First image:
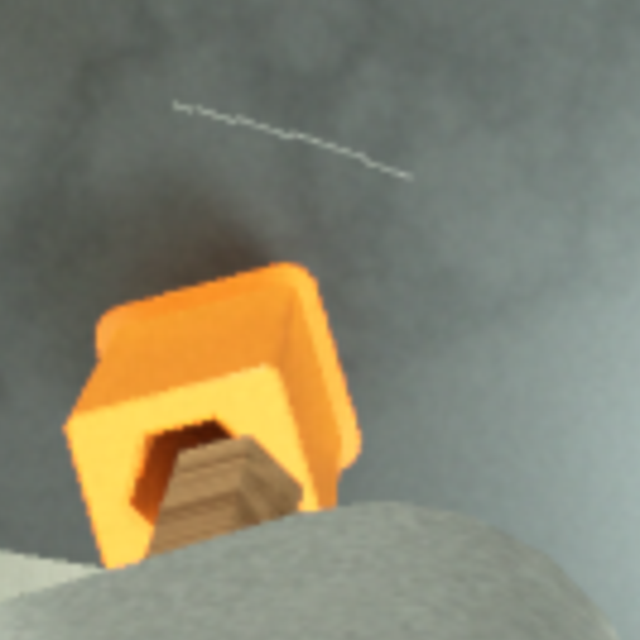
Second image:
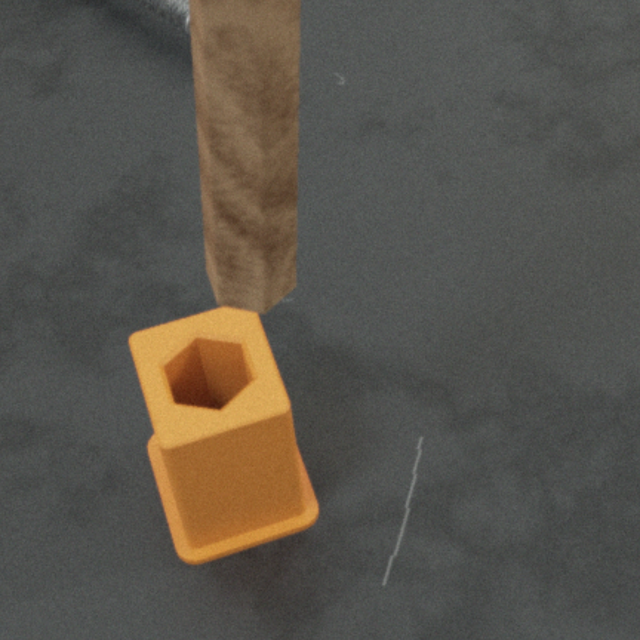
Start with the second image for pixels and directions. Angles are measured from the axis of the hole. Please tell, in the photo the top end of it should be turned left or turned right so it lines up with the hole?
left
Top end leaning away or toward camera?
toward
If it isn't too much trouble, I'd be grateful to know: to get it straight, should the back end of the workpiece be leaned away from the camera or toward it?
Away
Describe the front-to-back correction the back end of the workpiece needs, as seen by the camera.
Leaning away from the camera
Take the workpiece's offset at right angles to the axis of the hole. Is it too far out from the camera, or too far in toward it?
Too far in toward the camera, 8 mm.
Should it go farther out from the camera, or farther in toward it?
Farther out from the camera, 8 mm.
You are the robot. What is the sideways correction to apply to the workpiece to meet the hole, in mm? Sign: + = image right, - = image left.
-8 mm
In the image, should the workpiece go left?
Yes
